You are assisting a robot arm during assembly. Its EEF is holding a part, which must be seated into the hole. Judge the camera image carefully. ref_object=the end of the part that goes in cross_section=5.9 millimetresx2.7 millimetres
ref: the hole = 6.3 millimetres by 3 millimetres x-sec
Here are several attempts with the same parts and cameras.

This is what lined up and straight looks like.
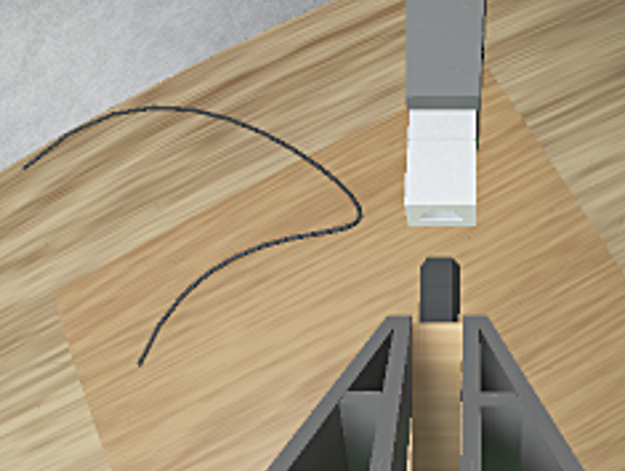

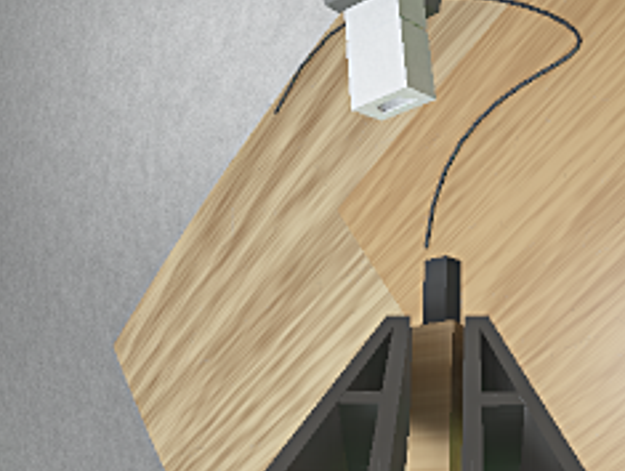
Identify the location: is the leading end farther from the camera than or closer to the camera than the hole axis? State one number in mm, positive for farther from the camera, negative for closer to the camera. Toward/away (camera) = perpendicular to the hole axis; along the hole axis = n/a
5

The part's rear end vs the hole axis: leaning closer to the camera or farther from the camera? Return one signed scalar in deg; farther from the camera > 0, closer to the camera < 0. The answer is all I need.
-14

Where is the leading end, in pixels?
[439, 260]

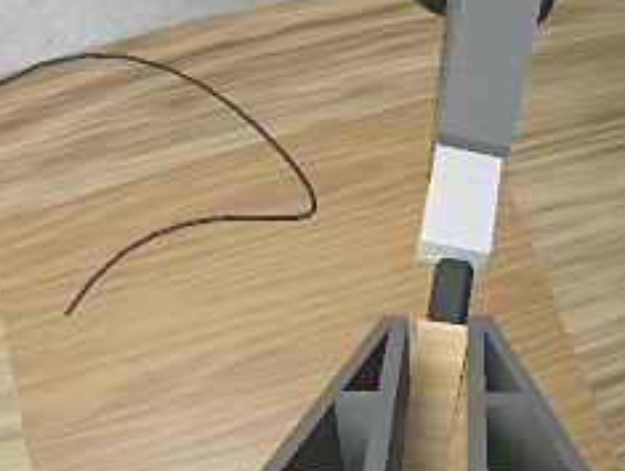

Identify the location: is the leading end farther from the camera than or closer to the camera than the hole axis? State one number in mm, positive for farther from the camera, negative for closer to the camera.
-4

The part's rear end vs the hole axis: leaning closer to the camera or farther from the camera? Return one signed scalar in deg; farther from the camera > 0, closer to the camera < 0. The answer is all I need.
0

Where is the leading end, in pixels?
[454, 262]
